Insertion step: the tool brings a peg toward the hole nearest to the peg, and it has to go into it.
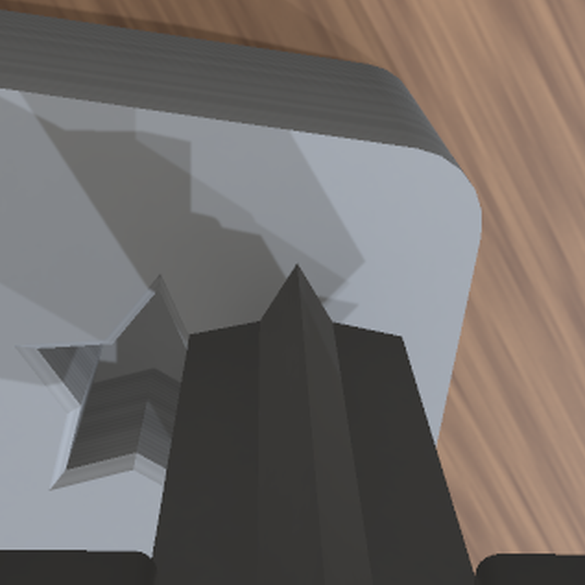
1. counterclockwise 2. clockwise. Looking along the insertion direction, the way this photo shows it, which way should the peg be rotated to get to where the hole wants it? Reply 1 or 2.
2

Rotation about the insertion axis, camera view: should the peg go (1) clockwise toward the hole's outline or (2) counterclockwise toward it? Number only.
1

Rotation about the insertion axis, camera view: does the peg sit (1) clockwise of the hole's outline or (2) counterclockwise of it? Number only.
2

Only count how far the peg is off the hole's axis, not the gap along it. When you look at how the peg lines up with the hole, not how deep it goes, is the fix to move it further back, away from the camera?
Yes

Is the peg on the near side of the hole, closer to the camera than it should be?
Yes

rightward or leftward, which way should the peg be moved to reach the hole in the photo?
leftward
